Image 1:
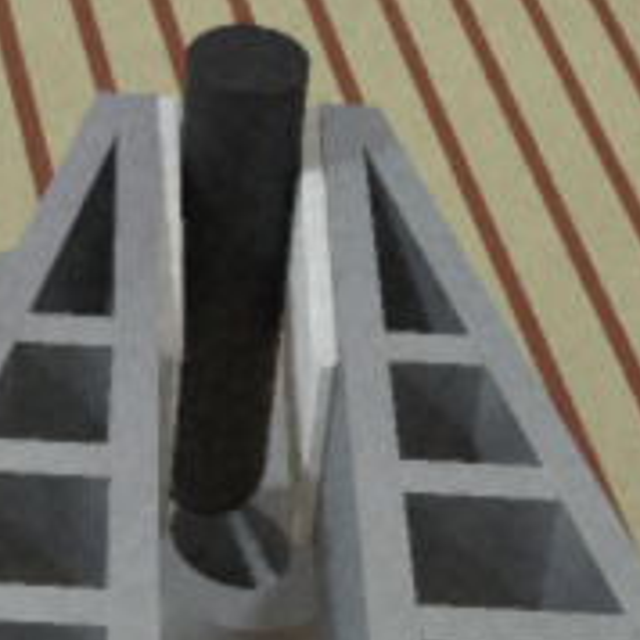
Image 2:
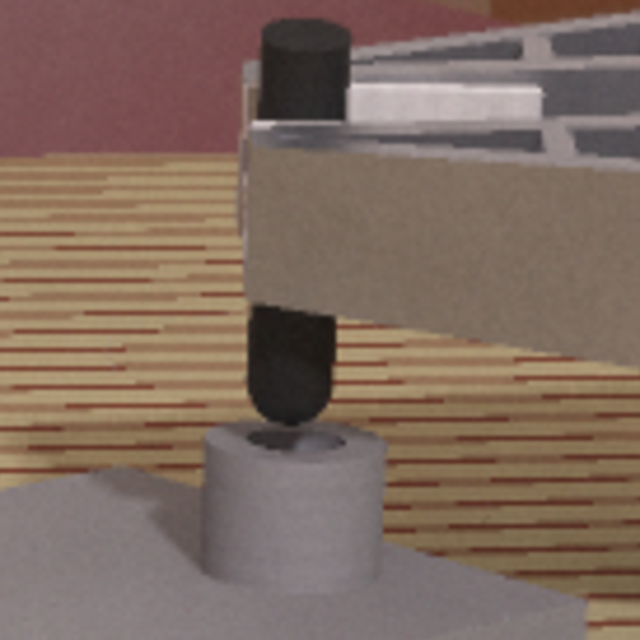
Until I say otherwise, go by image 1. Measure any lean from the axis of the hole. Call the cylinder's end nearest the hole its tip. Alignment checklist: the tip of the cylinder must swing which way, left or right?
left
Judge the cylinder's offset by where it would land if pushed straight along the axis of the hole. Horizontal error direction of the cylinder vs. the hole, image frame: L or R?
L
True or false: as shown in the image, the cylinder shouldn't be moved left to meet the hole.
True
